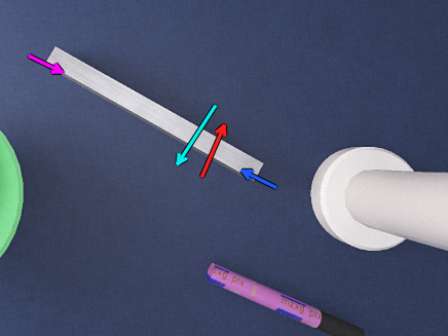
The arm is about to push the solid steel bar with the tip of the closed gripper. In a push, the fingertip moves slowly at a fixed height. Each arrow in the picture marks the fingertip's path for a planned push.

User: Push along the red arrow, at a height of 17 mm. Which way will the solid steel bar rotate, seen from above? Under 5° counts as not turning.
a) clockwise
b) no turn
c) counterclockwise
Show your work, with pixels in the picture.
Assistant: The push goes from [202, 176] to [224, 125].
In the picture, it goes mostly up.
The center of mass is at [152, 114].
The push's line passes right of the center of mass.
Pushing up, right of the center of mass, turns it counterclockwise.
Answer: c
